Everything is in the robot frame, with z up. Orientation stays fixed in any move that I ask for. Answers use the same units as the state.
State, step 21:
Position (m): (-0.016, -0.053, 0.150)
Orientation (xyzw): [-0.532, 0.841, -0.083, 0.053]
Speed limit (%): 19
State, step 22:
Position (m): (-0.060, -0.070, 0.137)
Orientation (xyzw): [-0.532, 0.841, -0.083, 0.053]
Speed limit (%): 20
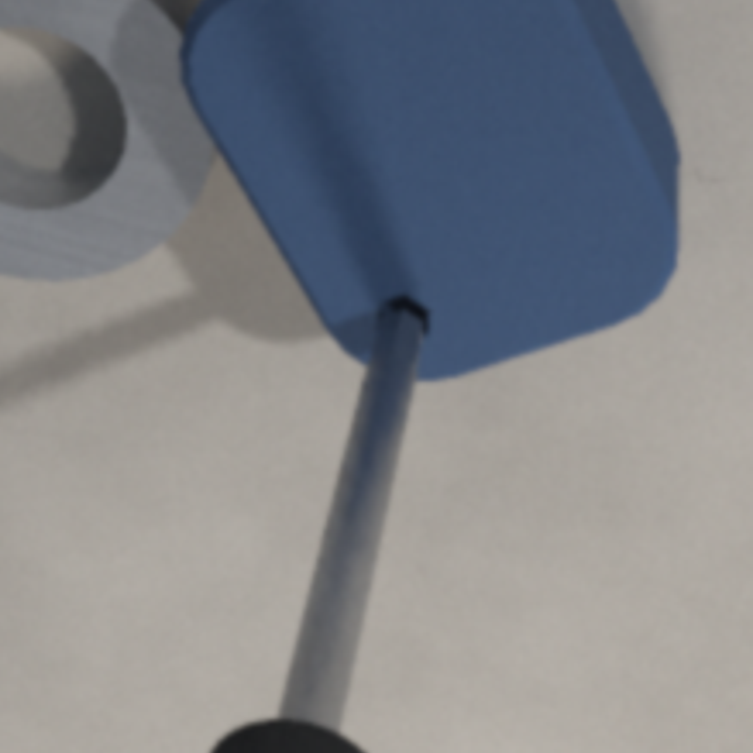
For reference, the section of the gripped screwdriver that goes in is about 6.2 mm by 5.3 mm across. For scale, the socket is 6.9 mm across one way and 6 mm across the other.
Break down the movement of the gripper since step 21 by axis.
(-0.044, -0.017, -0.013)
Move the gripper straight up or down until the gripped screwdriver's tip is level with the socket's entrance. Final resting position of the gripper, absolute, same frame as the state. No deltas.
(-0.060, -0.070, 0.135)
